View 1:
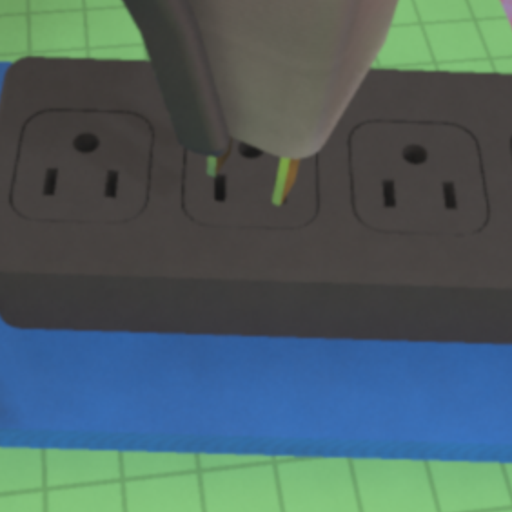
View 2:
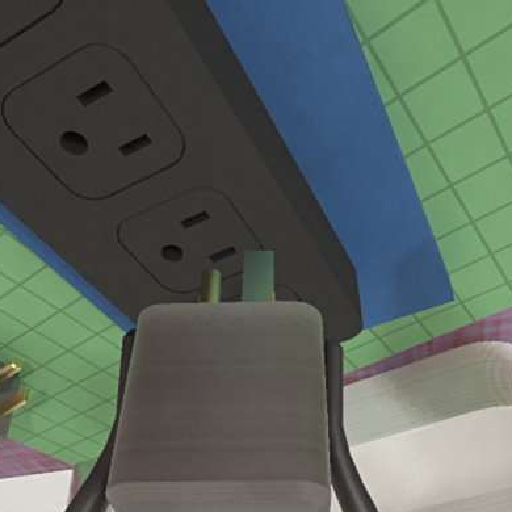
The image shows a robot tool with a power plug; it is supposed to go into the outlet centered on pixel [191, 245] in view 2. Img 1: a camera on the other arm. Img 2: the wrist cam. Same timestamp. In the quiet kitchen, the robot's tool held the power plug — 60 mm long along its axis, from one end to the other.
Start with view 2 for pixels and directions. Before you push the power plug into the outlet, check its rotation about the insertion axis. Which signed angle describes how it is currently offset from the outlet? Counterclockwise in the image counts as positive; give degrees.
-25°

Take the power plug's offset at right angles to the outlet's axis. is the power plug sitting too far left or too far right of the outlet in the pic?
too far right

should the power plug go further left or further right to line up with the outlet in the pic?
further left

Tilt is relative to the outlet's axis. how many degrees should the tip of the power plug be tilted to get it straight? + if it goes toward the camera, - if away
+2°

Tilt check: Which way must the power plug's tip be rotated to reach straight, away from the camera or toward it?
The tip must be rotated 2° toward the camera.

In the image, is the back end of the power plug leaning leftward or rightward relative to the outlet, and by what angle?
Leftward, 2°

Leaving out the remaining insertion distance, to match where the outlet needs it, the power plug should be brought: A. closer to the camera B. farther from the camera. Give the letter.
B

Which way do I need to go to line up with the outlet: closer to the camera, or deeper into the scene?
Deeper into the scene.

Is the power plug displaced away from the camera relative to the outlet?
No
